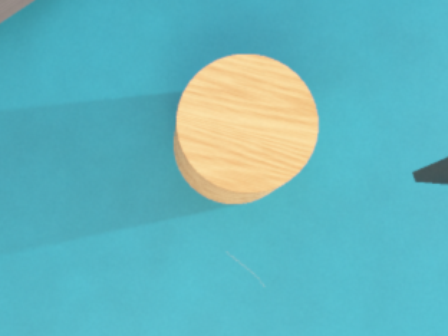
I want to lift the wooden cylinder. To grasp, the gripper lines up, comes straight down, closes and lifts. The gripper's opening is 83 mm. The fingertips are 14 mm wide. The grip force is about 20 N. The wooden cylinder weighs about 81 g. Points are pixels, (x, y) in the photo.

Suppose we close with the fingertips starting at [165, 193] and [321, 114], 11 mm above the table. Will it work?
Yes.
